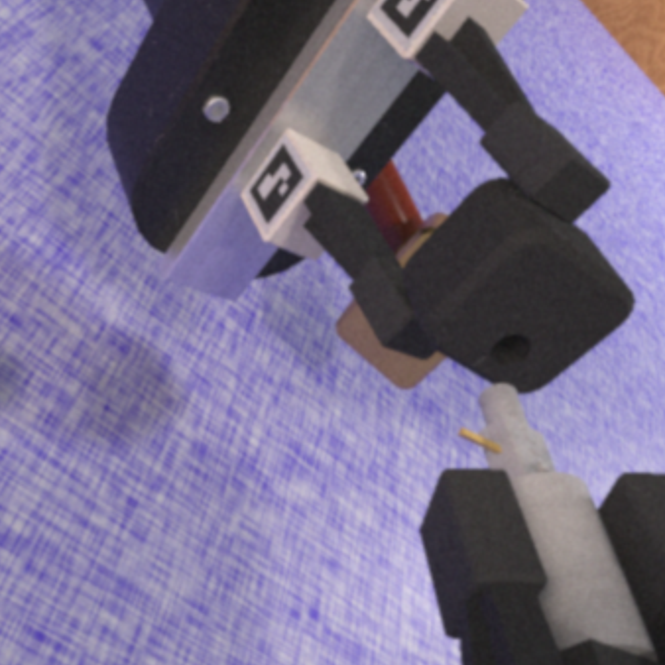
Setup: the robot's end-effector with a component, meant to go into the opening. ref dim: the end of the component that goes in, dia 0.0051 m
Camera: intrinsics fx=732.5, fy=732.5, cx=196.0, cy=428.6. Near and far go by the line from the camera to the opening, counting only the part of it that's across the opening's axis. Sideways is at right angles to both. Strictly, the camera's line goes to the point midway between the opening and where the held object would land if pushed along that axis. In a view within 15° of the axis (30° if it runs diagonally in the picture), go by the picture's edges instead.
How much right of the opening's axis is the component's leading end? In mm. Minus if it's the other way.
-4.3
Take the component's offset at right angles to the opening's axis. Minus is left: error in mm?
-4.3 mm
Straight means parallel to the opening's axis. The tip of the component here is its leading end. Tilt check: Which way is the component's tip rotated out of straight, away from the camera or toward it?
The tip is rotated 7° toward the camera.
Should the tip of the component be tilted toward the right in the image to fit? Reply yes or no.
no
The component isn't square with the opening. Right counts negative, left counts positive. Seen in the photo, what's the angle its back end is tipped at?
4°
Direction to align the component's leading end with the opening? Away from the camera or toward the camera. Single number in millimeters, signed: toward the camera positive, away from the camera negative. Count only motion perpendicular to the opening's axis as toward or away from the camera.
-3.1
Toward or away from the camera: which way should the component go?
Away from the camera
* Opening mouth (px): x=510, y=350
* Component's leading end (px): x=496, y=395
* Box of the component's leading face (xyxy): [477, 383, 515, 407]
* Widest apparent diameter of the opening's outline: 42 px
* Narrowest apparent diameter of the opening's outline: 29 px
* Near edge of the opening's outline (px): x=504, y=337
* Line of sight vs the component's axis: 51 deg
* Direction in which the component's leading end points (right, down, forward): [0.00, -0.77, 0.64]
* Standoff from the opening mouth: 10.9 mm
